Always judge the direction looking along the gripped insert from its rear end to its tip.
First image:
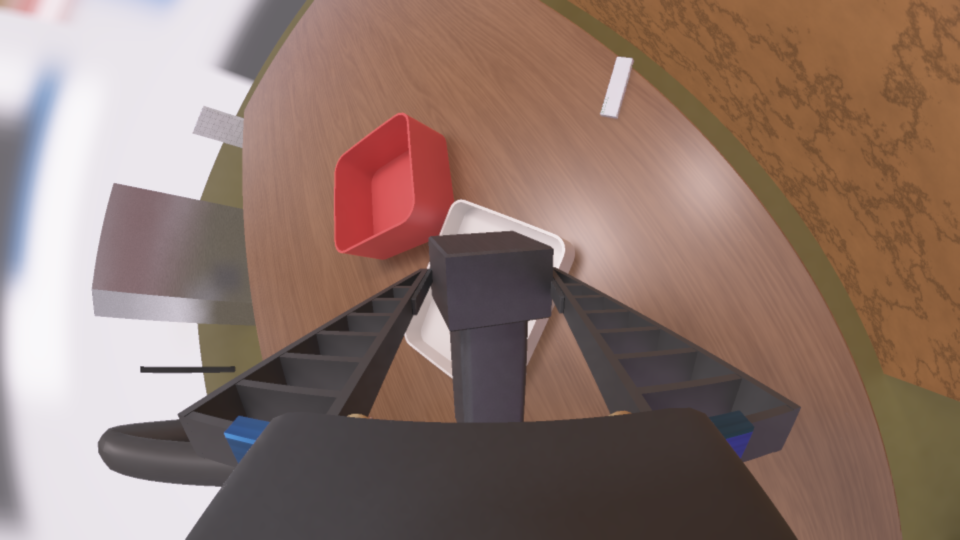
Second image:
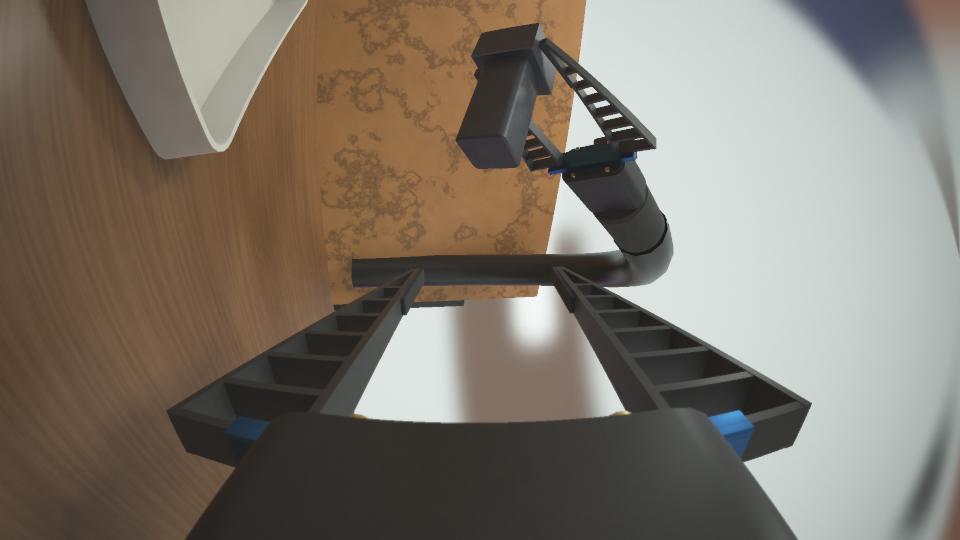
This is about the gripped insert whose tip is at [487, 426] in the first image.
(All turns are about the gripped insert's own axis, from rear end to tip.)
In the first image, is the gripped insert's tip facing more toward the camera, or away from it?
away
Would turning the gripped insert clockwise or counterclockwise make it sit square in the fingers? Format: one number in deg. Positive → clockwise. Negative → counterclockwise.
17
